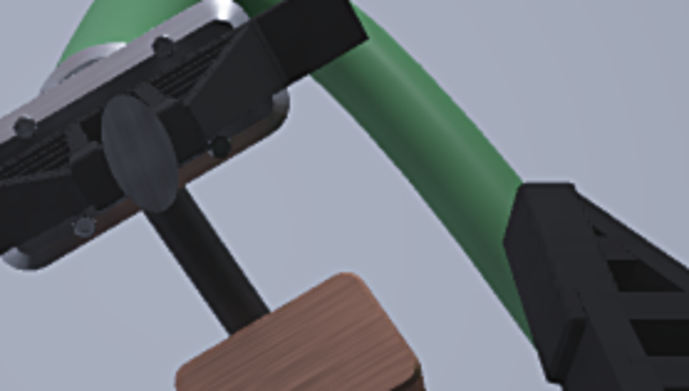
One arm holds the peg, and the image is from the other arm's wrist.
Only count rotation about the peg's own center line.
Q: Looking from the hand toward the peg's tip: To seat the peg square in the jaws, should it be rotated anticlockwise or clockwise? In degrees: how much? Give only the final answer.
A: 8° clockwise
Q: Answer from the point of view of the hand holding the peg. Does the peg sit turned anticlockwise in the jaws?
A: Yes
